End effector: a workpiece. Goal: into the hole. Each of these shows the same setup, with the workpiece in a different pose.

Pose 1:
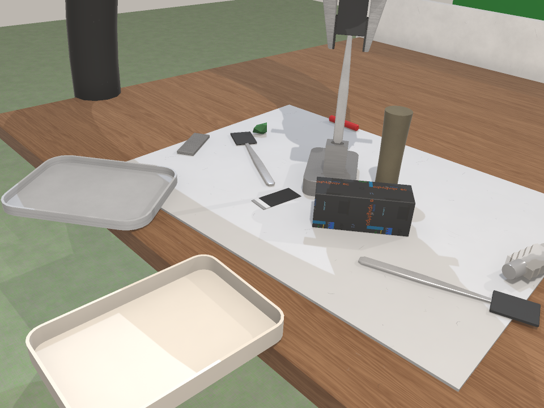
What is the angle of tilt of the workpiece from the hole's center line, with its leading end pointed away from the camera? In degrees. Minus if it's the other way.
0

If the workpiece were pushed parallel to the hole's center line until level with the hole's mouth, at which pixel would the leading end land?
(337, 143)

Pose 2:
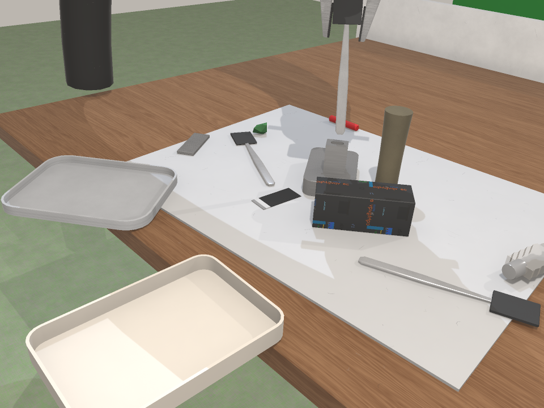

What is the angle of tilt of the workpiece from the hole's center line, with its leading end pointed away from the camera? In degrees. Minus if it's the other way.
0

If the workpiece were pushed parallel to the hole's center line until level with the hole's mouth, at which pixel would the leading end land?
(338, 142)

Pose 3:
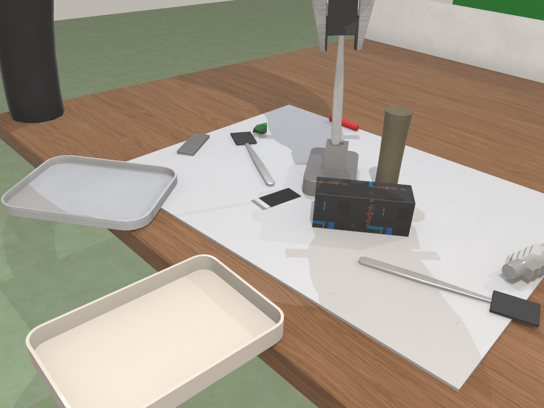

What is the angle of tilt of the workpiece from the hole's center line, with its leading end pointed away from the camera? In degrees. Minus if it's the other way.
0

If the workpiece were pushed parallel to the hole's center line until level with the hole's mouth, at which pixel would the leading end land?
(335, 145)

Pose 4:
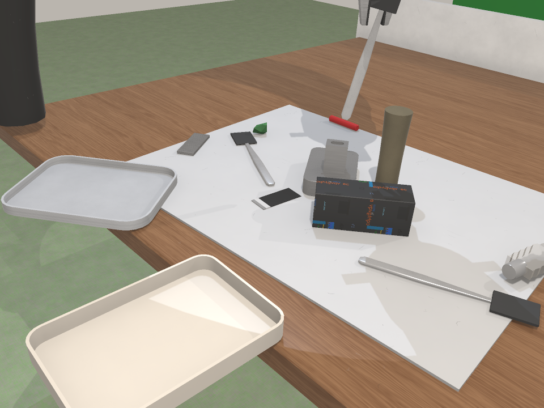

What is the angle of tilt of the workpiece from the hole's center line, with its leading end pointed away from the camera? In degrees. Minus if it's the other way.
2

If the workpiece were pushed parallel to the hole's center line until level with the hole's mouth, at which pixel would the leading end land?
(341, 143)

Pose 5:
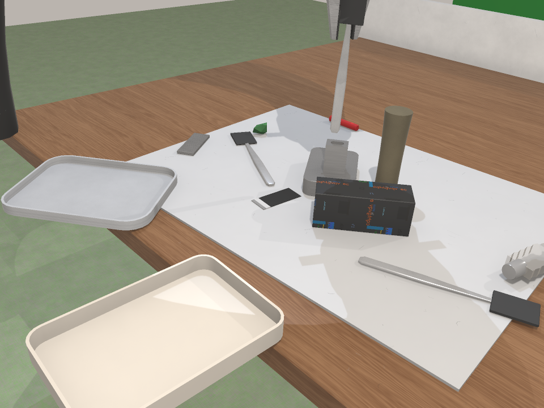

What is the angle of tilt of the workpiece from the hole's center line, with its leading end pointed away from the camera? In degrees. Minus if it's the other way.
1

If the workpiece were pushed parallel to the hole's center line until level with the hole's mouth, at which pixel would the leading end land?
(333, 140)

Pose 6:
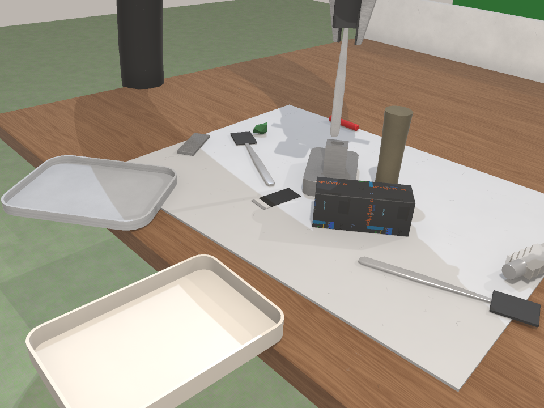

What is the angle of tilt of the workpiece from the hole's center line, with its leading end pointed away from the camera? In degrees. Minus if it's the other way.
0

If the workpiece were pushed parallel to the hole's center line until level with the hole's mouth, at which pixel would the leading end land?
(333, 141)

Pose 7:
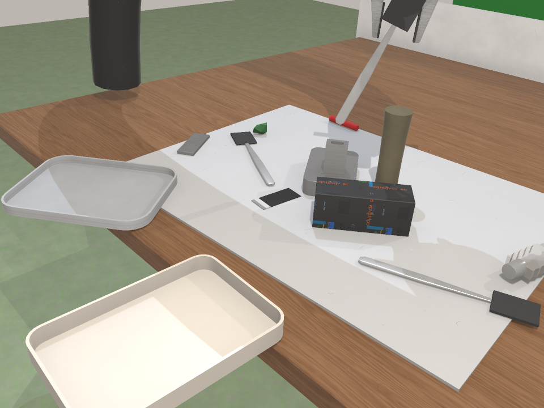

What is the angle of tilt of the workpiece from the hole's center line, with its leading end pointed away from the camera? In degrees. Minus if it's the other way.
5

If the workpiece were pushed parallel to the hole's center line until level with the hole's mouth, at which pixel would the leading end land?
(336, 142)

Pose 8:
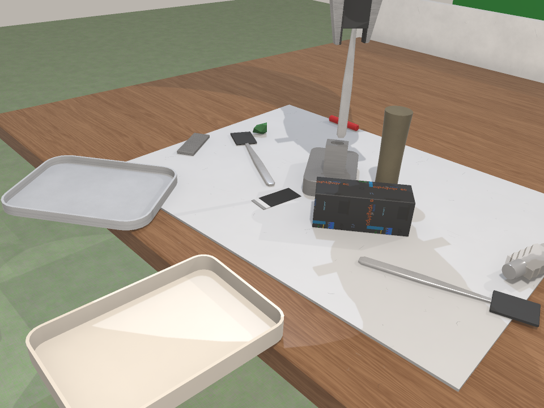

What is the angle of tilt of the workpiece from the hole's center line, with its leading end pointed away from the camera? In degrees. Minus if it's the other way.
0

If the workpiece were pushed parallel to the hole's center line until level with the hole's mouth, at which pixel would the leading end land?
(340, 143)
